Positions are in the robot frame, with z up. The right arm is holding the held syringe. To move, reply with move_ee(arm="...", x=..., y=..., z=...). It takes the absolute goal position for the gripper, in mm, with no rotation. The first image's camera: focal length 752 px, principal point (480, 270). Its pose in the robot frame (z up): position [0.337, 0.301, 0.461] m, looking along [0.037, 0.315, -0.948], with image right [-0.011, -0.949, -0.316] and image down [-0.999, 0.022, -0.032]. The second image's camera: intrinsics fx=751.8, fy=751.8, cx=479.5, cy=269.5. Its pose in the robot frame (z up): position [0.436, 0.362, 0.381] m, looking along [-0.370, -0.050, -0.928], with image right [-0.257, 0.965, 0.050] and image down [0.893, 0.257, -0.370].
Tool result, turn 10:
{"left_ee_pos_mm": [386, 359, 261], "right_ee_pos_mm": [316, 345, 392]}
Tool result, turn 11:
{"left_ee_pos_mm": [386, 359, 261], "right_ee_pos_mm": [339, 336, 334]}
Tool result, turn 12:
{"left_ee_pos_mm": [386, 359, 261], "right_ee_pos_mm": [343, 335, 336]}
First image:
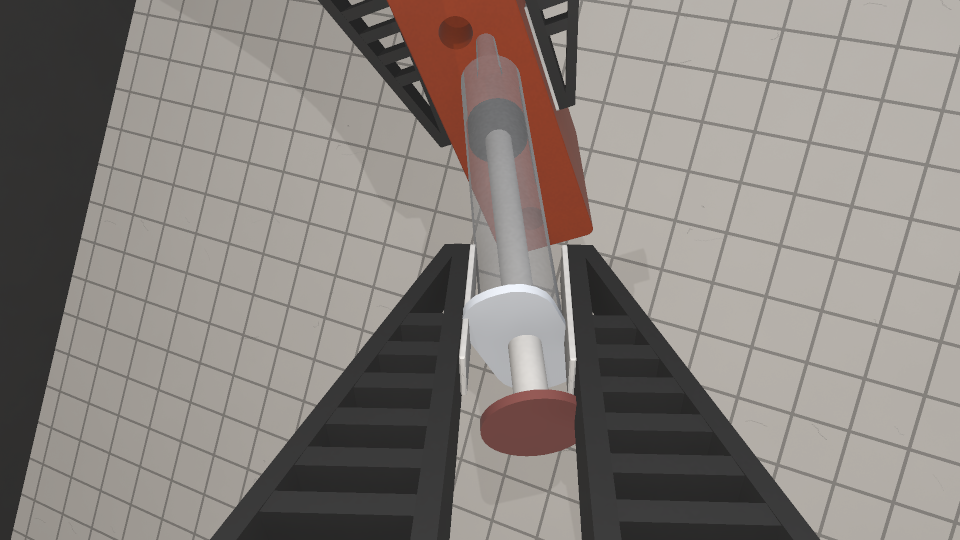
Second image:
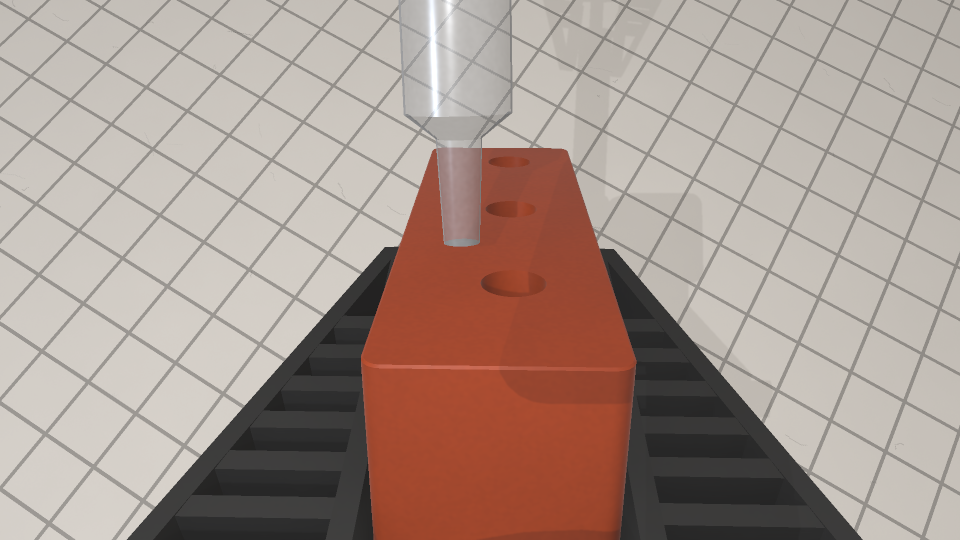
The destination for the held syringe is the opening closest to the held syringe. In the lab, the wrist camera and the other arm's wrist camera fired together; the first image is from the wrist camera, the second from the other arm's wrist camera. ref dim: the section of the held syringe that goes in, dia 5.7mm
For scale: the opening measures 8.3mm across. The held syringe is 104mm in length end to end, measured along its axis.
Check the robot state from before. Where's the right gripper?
[343, 335, 336]
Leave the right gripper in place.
move_ee(arm="right", x=343, y=335, z=336)
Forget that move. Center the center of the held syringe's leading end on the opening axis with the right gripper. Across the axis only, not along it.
move_ee(arm="right", x=343, y=342, z=339)
